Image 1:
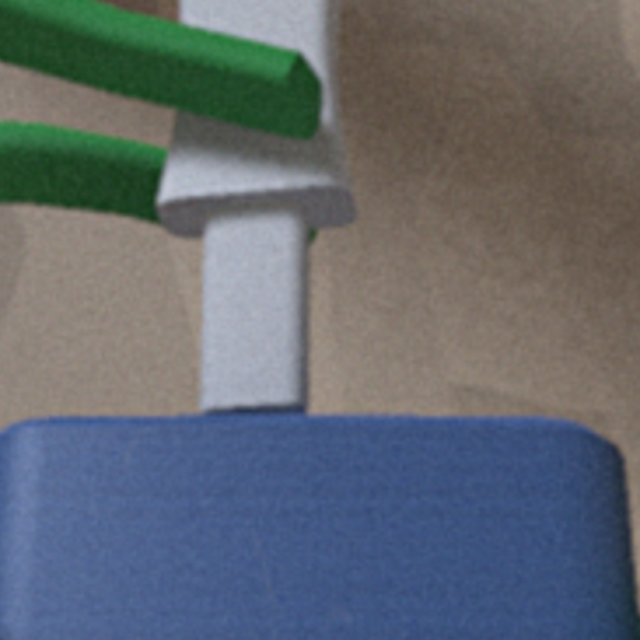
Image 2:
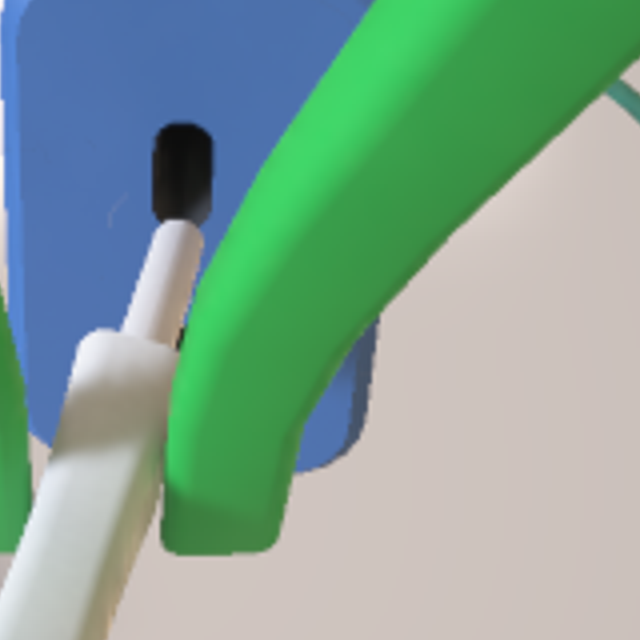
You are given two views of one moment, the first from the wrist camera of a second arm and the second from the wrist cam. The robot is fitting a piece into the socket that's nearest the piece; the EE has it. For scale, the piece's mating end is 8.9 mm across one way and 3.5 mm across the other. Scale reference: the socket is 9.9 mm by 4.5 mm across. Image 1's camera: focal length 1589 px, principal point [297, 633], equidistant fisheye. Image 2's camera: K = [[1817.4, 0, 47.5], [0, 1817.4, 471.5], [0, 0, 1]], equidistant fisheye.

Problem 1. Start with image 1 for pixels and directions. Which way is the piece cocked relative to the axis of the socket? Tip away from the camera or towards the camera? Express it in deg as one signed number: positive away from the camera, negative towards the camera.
7

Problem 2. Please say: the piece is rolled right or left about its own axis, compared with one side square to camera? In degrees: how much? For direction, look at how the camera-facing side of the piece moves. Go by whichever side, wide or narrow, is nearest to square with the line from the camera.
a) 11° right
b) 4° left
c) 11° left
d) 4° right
c

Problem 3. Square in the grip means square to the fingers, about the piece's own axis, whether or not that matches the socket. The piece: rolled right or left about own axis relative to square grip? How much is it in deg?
left, 9°

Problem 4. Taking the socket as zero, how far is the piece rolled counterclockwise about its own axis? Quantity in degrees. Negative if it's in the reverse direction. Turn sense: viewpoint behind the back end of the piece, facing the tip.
-9

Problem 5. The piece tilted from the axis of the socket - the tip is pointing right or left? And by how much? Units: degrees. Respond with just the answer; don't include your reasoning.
0°

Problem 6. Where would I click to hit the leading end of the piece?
[254, 413]

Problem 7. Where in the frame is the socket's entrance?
[214, 492]

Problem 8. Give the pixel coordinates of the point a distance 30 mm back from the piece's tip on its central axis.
[258, 100]

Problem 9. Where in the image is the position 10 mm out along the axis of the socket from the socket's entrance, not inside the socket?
[217, 382]

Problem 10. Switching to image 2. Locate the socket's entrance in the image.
[182, 177]

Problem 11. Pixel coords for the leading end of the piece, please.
[173, 265]

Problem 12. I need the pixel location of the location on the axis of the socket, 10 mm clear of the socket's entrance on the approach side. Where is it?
[173, 256]

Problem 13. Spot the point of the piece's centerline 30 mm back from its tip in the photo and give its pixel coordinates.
[77, 557]

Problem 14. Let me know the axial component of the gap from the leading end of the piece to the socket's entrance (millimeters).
7.0 mm

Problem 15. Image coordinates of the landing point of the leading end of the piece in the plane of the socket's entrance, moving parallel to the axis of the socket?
[179, 210]

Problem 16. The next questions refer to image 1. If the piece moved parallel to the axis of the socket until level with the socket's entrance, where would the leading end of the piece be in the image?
[253, 491]
